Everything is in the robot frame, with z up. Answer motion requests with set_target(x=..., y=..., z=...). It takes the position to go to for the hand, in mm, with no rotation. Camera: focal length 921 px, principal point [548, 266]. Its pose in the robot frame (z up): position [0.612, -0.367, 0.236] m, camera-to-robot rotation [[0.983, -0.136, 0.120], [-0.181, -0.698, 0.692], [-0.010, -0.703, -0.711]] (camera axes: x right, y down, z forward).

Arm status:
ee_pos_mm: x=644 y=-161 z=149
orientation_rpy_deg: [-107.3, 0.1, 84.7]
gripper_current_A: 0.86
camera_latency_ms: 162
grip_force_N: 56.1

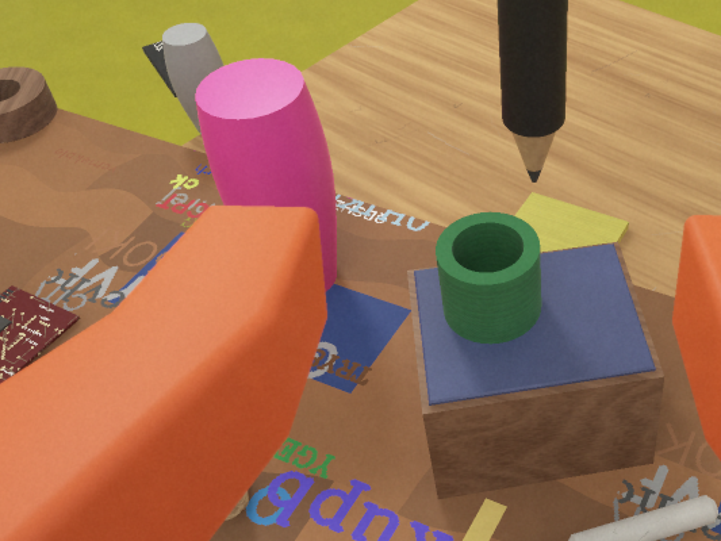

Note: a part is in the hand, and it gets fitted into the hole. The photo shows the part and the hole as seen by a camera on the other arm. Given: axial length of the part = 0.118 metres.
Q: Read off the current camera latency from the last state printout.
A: 162 ms
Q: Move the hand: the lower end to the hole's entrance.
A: set_target(x=629, y=-160, z=123)
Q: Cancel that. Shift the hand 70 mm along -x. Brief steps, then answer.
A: Now at x=644 y=-161 z=149
Move by x=-70 y=0 z=0
x: 644 - 70 = 574
y: -161 + 0 = -161
z: 149 + 0 = 149
So: set_target(x=574, y=-161, z=149)
